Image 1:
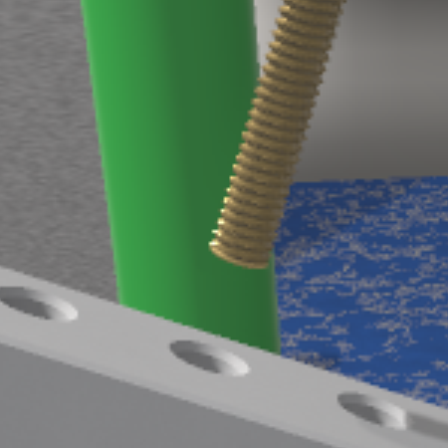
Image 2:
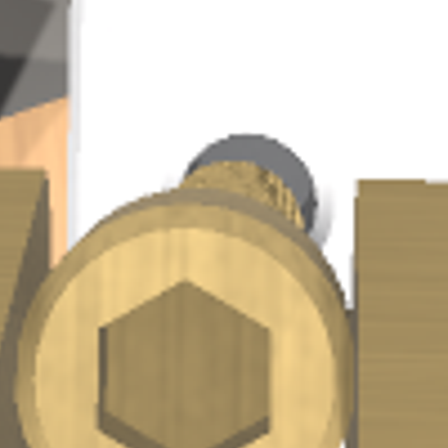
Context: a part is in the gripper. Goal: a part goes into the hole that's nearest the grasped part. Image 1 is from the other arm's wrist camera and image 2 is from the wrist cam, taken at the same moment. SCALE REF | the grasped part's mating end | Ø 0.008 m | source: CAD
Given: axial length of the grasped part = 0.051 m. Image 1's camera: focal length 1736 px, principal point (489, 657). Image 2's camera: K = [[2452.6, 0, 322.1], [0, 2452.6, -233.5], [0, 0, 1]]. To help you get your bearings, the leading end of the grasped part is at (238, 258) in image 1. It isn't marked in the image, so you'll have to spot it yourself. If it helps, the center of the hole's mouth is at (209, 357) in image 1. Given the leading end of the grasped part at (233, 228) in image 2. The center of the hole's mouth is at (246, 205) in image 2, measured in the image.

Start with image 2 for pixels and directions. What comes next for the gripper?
It's lined up and straight, so guide it straight in.
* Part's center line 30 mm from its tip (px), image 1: (305, 28)
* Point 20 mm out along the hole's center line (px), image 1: (251, 215)
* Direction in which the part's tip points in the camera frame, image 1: [-0.33, 0.85, 0.41]
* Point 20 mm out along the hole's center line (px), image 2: (236, 240)
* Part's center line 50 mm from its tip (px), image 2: (185, 375)
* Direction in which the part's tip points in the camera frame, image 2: [0.00, 0.08, 1.00]
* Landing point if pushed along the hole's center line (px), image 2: (240, 204)
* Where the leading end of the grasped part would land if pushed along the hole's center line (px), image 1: (209, 357)

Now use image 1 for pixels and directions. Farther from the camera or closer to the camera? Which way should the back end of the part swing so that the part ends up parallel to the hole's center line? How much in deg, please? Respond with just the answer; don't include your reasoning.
0.0 deg
